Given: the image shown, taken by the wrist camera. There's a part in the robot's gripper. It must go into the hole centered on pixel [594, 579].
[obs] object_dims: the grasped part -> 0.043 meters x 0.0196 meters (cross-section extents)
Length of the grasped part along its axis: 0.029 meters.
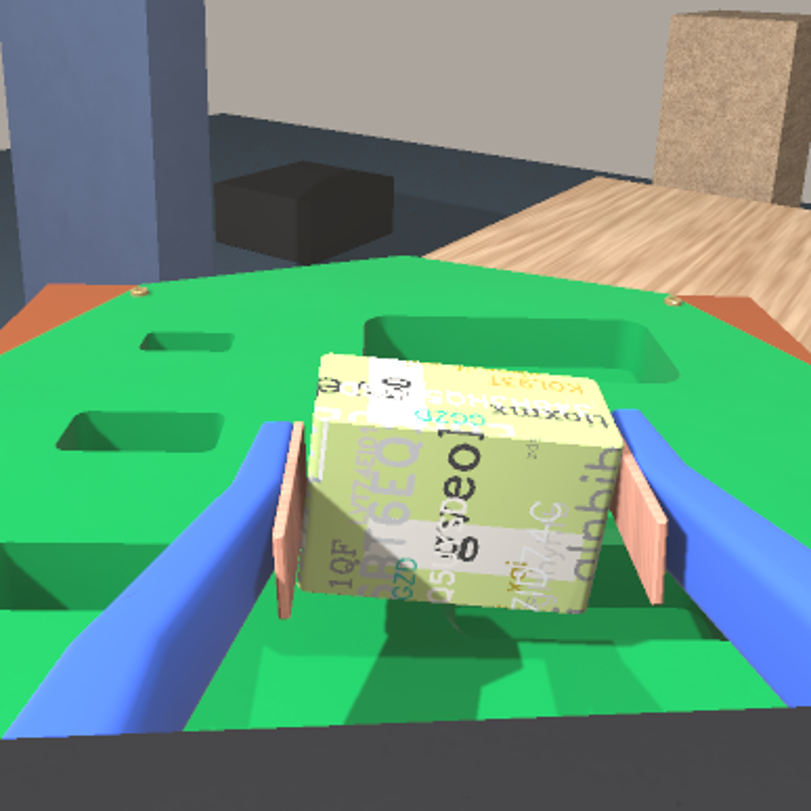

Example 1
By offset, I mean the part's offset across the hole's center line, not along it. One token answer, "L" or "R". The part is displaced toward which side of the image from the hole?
L

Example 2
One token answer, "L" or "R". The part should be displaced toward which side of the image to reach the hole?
R

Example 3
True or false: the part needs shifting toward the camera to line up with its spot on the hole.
False

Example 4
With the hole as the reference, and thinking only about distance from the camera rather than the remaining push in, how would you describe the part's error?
Closer to the camera than the target

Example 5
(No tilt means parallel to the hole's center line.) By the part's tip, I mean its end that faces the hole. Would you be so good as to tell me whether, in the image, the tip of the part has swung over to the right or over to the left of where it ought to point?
It has swung 6° over to the left.

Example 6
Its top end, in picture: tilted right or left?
right

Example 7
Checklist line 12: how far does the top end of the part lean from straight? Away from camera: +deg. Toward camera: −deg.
-2°

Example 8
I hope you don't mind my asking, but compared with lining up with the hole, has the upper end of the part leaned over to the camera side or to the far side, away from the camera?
Camera side

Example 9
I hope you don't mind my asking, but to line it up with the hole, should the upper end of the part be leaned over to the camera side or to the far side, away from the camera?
Far side
